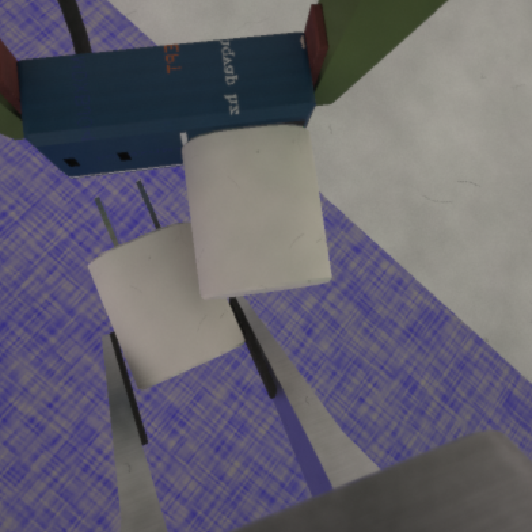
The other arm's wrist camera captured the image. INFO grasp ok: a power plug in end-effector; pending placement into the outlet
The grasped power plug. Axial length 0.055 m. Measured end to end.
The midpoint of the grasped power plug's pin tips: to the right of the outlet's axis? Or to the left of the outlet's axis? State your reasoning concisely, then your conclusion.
Tip at x=119, y=190, outlet at x=98, y=159
Gap along the axis ≈ 2.0 mm
Pushed straight in, it lands at x=118, y=184
Its miss has a component of 16.8 px to the right
Scale that way ≈ 3.83 px/mm
Offset = 16.8 / 3.83 = 4.4 mm
So: right
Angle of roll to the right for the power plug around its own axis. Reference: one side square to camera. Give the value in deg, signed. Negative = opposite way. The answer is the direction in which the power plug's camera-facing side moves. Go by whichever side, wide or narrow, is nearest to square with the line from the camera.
-4
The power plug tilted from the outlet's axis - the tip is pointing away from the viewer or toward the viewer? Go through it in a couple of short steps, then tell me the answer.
If it were straight, the power plug would be seen about 77° from end-on
It's seen about 73° from end-on
Its tail end leans 77 - 73 = 4° toward the viewer, so its tip points away from the viewer
So: away
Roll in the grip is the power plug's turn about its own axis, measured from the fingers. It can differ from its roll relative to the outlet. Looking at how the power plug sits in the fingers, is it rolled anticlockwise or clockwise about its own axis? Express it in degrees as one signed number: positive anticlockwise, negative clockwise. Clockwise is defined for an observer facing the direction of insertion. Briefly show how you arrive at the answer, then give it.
Across its tip, its midline runs from x=96, y=200 to x=141, y=181
Square in the fingers, that would run from x=95, y=198 to x=142, y=182
So it's rolled about 11° anticlockwise
So: 11
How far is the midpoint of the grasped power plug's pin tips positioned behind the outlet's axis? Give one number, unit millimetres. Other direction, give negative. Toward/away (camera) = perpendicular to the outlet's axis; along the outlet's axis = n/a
26.9
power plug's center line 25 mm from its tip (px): x=152, y=268
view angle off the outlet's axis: 74°
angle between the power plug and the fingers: 28°
